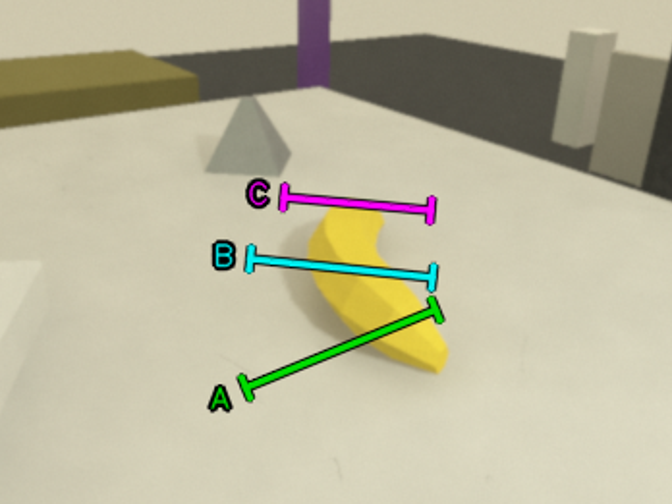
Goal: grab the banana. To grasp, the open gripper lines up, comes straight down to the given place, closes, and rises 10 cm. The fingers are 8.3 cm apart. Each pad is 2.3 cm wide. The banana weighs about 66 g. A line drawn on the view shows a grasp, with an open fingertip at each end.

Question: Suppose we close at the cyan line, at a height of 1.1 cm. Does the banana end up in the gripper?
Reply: Yes
